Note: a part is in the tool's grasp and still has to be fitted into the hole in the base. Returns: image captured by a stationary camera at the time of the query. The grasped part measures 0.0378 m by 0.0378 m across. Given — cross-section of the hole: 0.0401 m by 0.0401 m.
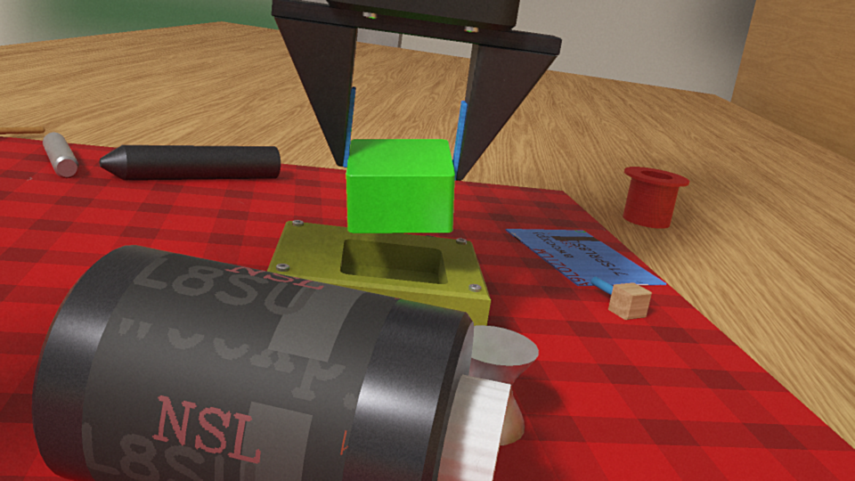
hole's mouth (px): (393, 260)
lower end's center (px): (400, 211)
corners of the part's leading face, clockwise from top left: (352, 191), (446, 191), (453, 233), (347, 233)
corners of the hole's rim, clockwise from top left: (344, 238), (441, 249), (448, 285), (339, 273)
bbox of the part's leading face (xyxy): [347, 191, 453, 233]
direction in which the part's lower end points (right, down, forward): [-0.02, 0.89, 0.45]
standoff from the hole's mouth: 20 mm
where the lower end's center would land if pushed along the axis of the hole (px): (393, 261)

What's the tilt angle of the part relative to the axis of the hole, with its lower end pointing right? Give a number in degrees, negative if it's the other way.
7

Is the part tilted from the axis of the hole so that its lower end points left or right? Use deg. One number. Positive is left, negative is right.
-7

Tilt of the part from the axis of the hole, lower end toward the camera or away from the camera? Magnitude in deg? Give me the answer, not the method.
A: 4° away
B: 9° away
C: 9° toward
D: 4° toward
B

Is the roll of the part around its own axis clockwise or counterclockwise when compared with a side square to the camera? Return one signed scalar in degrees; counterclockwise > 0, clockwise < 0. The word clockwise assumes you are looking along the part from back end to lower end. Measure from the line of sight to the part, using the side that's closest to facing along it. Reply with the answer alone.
1

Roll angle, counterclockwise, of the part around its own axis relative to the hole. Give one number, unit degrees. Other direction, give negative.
0
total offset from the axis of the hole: 1 mm
